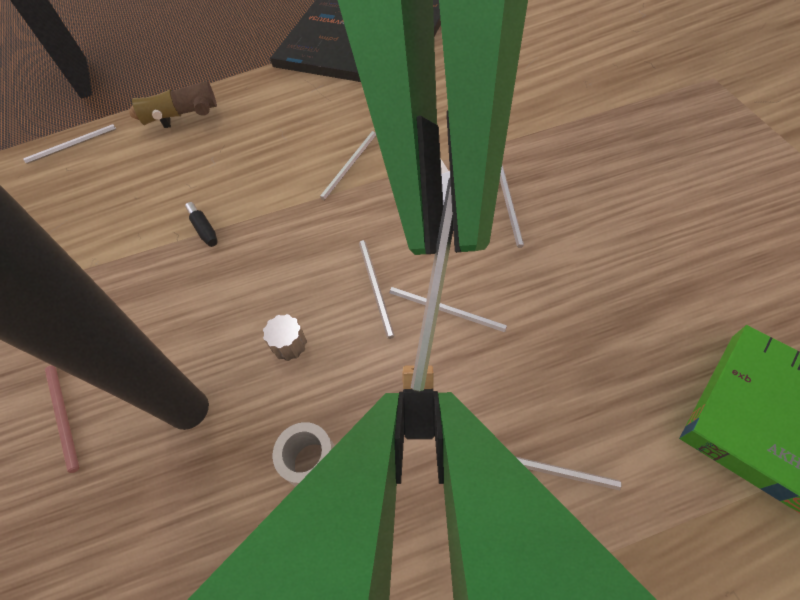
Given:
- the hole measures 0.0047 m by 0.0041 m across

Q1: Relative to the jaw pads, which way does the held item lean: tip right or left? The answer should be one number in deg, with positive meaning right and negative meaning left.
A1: -13
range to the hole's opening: 17.1 cm
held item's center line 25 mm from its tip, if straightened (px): [414, 304]
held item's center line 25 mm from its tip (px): [432, 305]
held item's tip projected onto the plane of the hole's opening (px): [417, 392]
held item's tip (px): [417, 389]

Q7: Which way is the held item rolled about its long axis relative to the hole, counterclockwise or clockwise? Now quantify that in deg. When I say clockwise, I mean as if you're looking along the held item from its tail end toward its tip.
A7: Can't tell exactly from this view: probably between 25° clockwise and 10° counterclockwise. I'd look again from closer, or from another side.

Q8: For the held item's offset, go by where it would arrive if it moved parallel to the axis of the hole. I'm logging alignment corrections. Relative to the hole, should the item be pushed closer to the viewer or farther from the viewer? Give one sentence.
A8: It should be pushed farther from the viewer.

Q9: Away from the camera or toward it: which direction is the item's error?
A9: Toward the camera.
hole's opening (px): [417, 368]
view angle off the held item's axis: 74°

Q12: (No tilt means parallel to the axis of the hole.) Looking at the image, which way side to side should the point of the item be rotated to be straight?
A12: Right
